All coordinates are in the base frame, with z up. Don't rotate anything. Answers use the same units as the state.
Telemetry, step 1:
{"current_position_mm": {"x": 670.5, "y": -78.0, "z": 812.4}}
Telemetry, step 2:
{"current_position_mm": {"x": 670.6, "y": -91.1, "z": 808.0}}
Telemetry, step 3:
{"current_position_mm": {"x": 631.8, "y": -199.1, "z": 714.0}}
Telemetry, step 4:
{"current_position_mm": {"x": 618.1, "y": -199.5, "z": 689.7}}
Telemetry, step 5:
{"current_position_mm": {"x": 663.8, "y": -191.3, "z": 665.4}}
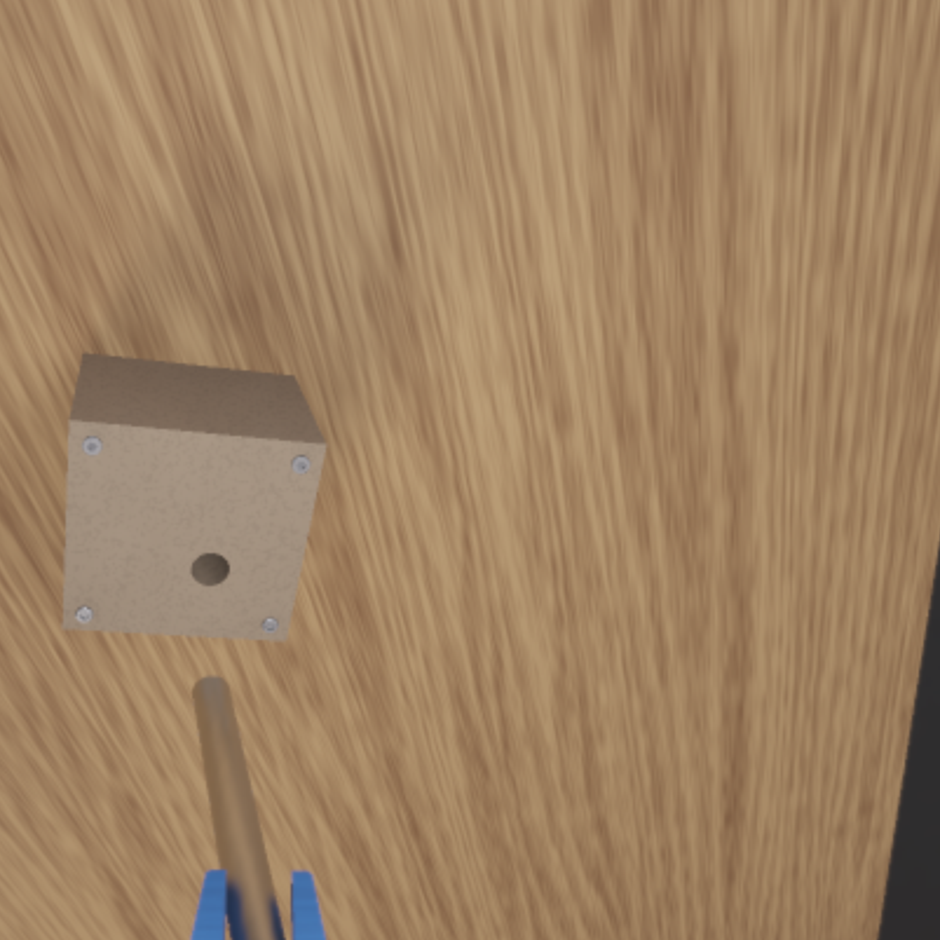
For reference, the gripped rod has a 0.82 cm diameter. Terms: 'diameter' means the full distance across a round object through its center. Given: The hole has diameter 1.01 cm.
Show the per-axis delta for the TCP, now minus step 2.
{"x": -6.8, "y": -100.2, "z": -142.6}
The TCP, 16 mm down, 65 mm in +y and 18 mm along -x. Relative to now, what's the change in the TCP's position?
{"x": -18.0, "y": 65.0, "z": -16.0}
